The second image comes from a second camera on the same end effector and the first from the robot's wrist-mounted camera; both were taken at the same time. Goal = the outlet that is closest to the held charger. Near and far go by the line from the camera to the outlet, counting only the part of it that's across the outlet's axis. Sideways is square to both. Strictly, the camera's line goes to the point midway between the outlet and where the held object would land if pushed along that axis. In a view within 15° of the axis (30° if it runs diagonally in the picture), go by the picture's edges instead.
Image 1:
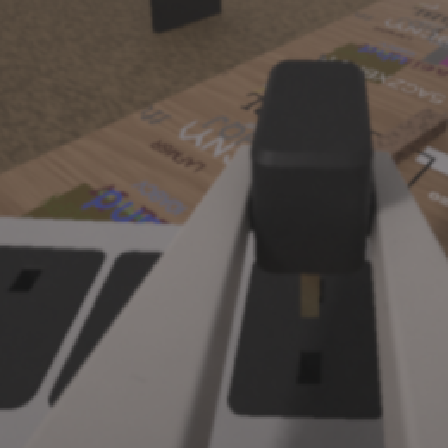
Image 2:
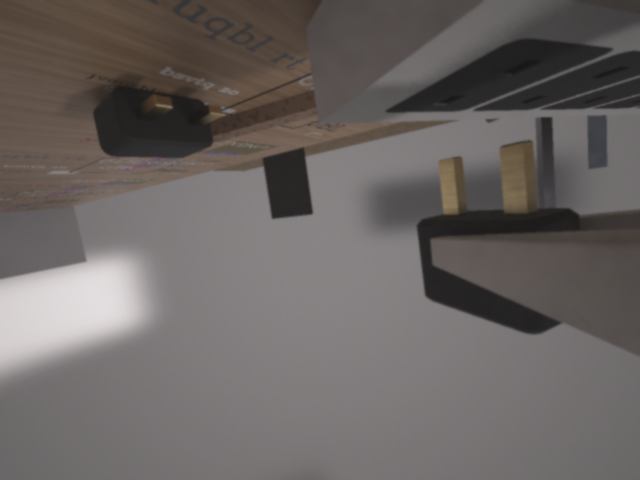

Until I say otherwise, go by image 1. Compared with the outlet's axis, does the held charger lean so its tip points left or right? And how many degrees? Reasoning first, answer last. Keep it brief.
Tip at (312, 267)
30 mm back along its center line: (314, 169)
If it were straight, that would be at (318, 169)
The difference has a component of 4.3 px left
At about 4.47 px/mm, that's 4.3 / 4.47 = 1.0 mm
Its tail end leans asin(1.0 / 30) = 2° that way, so its tip points right
Answer: 2° right
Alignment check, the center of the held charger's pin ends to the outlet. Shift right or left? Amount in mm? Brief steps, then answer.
Tip at (312, 267), outlet at (312, 325)
Gap along the axis ≈ 17.3 mm
Pushed straight in, it lands at (309, 316)
Its miss has a component of 3.4 px left
Scale that way ≈ 3.85 px/mm
Offset = 3.4 / 3.85 = 0.9 mm
Answer: 0.9 mm right
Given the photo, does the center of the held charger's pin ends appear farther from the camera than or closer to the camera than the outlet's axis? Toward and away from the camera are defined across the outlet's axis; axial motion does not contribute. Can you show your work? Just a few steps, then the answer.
Image 1: tip at (312, 267), outlet at (312, 325)
Image 2: tip at (479, 151), outlet at (480, 86)
Let g be the gap along the axis, d the offset away from image 1's camera, and s the offset to the right in image 1
s ≈ -0.9 mm
In image 1 it looks 12.6 mm out along the axis: 0.61 g + 0.79 d = 12.6
In image 2 it looks 17.4 mm out along the axis: 0.97 g + 0.15 d - 0.19 s = 17.4
Solving: g = 17.4 mm, d = 2.5 mm
Answer: farther
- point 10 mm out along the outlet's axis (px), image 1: (313, 298)
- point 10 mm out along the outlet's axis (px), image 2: (483, 123)
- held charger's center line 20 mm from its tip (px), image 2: (484, 218)
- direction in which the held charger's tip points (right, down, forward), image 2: [-0.16, -0.98, -0.14]
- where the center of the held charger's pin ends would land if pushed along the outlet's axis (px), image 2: (474, 90)
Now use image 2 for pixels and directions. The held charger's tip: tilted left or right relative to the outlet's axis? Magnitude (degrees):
1° left
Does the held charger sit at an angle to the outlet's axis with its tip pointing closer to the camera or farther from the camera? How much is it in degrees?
1° closer
